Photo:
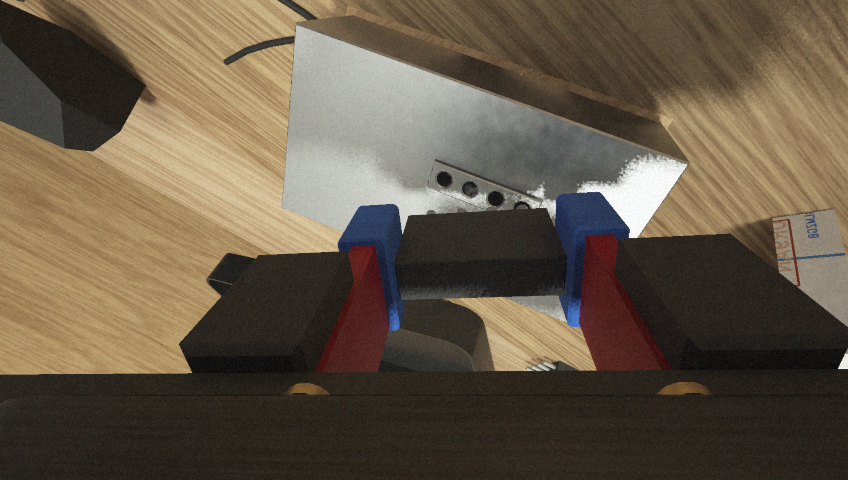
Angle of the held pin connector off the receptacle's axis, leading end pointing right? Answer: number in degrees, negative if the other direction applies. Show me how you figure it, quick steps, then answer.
Leading end at x=475, y=212
30 mm back along its center line: x=478, y=272
If it were straight, that would be at x=450, y=276
The difference has a component of 24.4 px right
At about 4.92 px/mm, that's 24.4 / 4.92 = 5.0 mm
Its rear end leans asin(5.0 / 30) = 10° that way, so its leading end points left
So: -10
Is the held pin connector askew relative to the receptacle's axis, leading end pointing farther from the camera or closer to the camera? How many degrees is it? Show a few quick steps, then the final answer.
Leading end at x=475, y=212
30 mm back along its center line: x=478, y=272
If it were straight, that would be at x=450, y=276
The difference has a component of 13.0 px closer to the camera
At about 3.92 px/mm, that's 13.0 / 3.92 = 3.3 mm
Its rear end leans asin(3.3 / 30) = 6° that way, so its leading end points farther from the camera
So: 6° farther
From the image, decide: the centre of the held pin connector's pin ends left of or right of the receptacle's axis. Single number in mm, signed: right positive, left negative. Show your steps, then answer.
Leading end at x=475, y=212, receptacle at x=482, y=194
Gap along the axis ≈ 11.4 mm
Pushed straight in, it lands at x=482, y=195
Its miss has a component of 0.6 px right
Scale that way ≈ 3.47 px/mm
Offset = 0.6 / 3.47 = 0.2 mm
So: 0.2
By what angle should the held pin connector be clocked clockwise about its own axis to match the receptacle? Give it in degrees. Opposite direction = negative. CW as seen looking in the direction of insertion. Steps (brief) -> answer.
Across its leading end, its midline runs from x=426, y=215 to x=527, y=209
Matched to the receptacle, that would run from x=428, y=197 to x=523, y=227
So it's rolled about 22° counterclockwise
So: 22
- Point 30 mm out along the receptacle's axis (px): x=461, y=248
